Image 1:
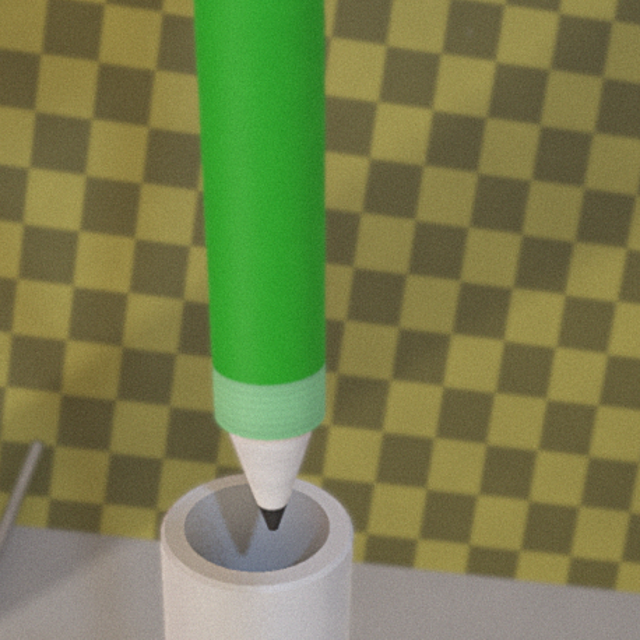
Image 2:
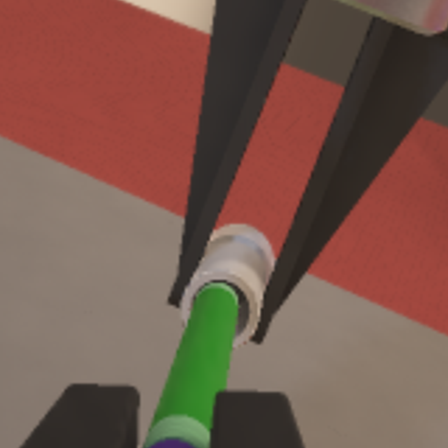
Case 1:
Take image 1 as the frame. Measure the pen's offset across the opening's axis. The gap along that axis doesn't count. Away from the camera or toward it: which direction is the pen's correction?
Away from the camera.
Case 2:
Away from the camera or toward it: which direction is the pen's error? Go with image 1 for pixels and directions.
Toward the camera.
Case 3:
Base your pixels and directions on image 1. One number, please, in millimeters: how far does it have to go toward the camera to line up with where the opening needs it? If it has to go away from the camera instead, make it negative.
-4.0 mm
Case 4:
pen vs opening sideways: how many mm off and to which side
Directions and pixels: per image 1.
1.5 mm, right
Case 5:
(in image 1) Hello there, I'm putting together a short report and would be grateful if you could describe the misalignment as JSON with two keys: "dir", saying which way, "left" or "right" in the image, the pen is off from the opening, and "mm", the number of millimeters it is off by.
{"dir": "right", "mm": 1.5}
